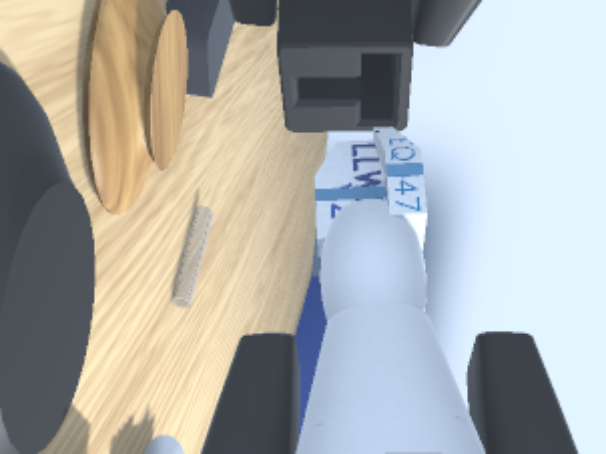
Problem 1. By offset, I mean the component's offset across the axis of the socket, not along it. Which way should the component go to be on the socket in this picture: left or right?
left
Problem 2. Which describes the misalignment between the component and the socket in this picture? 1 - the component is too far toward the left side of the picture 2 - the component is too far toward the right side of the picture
2
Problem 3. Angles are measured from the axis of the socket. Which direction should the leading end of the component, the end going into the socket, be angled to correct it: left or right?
right
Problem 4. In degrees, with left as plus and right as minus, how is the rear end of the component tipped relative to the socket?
-3°
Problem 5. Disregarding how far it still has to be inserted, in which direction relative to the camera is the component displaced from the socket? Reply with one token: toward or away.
toward
